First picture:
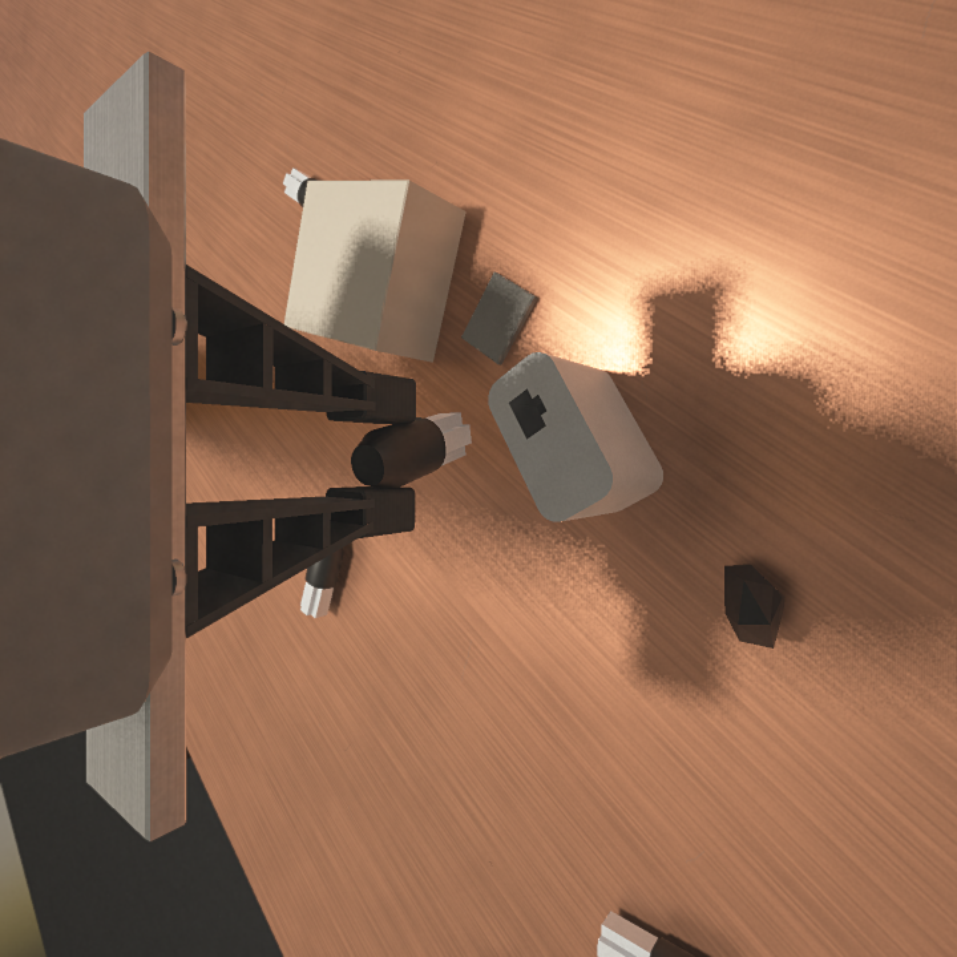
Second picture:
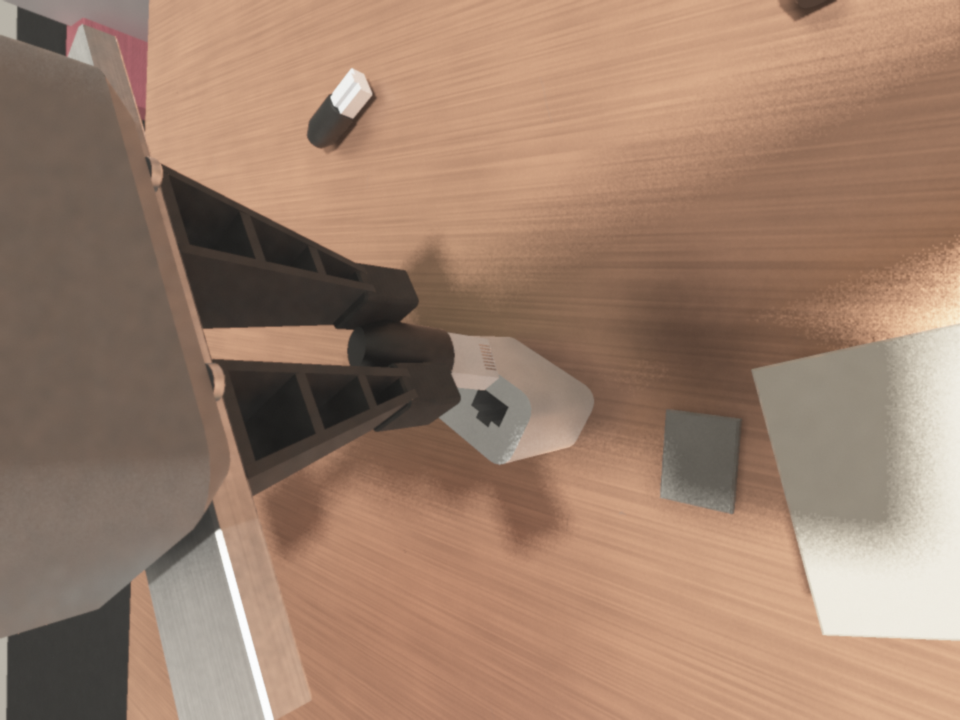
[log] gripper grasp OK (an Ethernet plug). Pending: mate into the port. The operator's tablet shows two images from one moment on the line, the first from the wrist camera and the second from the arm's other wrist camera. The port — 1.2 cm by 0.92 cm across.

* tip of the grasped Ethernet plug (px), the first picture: (453,434)
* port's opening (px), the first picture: (526,414)
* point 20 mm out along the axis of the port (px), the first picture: (483,408)
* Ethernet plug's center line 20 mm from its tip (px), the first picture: (411,449)
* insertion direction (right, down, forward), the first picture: [0.62, -0.01, 0.78]
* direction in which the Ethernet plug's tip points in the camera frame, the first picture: [0.49, -0.23, 0.84]
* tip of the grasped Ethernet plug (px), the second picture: (486,364)
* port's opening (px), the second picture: (489,406)
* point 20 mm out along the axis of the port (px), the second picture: (442,411)
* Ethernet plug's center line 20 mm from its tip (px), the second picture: (421,356)
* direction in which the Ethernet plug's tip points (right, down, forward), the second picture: [0.79, 0.11, 0.61]
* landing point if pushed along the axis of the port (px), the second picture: (517,363)
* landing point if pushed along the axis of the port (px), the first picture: (483,435)
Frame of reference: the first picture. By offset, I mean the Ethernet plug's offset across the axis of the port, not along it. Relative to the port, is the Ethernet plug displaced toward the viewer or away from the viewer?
Away from the viewer
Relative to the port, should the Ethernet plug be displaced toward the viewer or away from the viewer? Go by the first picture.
Toward the viewer
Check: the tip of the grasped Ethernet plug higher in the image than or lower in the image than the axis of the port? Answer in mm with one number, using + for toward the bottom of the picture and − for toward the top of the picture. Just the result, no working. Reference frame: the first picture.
+7.1
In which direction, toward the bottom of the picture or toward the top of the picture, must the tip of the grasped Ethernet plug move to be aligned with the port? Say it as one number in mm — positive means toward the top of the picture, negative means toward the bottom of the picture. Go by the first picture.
+7.1
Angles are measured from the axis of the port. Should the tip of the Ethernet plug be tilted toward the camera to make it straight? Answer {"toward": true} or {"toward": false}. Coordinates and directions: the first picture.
{"toward": true}
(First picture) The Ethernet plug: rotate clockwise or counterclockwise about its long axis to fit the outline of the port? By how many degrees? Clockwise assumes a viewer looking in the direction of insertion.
counterclockwise, 30.6°
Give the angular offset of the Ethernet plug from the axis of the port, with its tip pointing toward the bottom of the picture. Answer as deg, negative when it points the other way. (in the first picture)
-11.8
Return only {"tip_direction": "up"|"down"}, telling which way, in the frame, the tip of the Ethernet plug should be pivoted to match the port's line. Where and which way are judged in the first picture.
{"tip_direction": "down"}
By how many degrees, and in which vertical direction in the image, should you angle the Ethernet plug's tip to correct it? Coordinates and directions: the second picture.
8.0° up
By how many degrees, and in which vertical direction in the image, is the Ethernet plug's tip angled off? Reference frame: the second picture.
8.0° down
